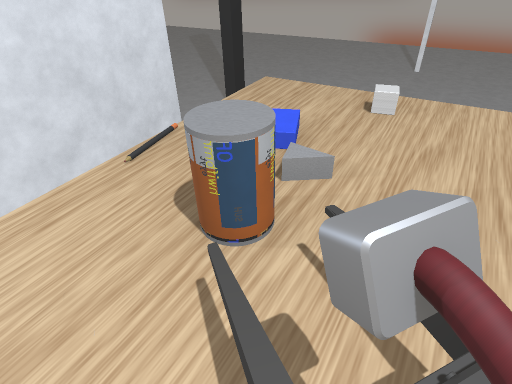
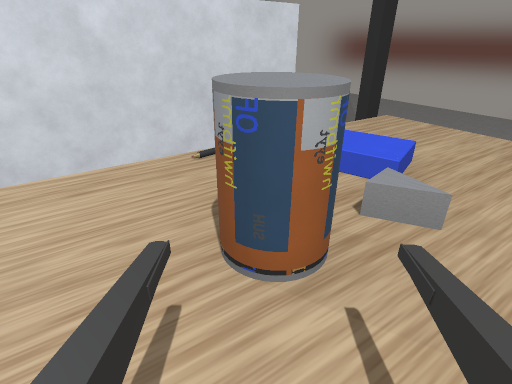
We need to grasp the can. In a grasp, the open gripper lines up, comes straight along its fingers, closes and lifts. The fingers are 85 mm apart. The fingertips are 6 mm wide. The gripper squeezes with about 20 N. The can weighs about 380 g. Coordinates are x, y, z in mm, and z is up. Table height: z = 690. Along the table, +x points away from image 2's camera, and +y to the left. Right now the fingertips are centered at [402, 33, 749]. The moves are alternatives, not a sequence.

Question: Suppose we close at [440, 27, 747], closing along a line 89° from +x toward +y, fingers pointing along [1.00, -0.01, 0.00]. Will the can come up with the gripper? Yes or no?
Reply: No

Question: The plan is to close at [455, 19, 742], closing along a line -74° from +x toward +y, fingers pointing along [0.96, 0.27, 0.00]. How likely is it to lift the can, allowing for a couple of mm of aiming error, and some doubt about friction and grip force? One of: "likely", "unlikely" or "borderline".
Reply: unlikely

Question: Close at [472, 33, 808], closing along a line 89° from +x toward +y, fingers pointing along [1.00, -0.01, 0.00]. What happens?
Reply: The fingers miss it, and close on air.
